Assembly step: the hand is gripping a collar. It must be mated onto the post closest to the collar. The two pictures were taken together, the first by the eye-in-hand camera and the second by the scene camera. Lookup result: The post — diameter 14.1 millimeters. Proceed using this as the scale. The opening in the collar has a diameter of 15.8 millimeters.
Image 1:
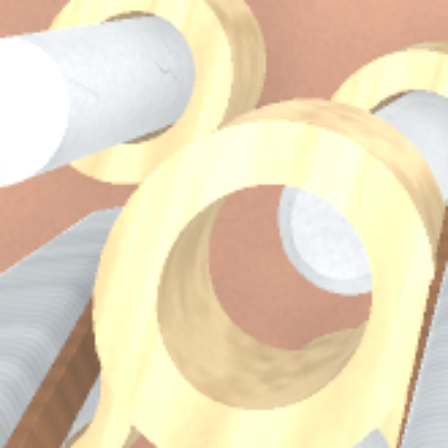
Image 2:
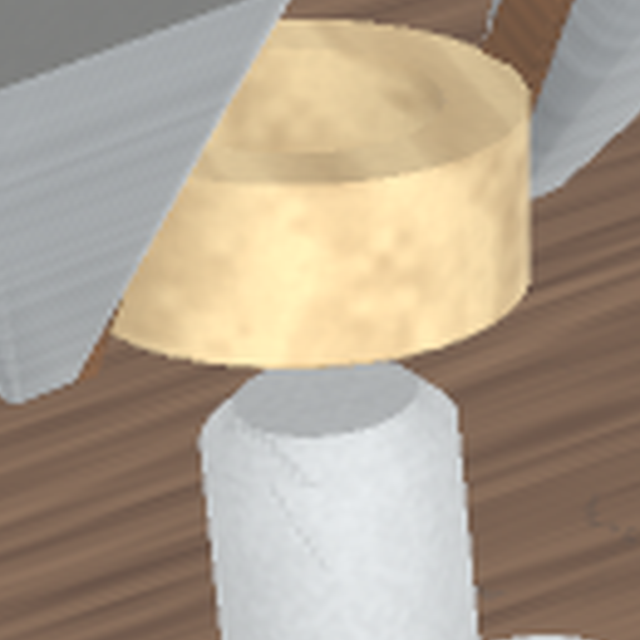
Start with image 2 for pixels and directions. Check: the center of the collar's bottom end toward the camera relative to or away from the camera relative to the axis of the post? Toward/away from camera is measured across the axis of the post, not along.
toward

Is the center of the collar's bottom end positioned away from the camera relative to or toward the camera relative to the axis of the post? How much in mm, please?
toward, 1 mm

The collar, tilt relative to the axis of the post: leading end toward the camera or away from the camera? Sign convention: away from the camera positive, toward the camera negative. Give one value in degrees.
-3

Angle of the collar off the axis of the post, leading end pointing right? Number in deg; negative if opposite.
-5

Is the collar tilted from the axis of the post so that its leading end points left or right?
left
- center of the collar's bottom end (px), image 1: (303, 250)
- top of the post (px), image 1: (344, 221)
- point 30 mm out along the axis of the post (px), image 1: (187, 360)
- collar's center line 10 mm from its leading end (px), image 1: (267, 293)
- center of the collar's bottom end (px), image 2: (298, 281)
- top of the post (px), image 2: (325, 395)
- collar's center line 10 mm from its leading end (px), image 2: (296, 108)
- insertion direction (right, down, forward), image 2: [0.05, 0.92, 0.38]
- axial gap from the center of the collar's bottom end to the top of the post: 7 mm
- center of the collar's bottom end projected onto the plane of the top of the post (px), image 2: (311, 403)
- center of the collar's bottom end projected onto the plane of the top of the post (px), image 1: (332, 225)
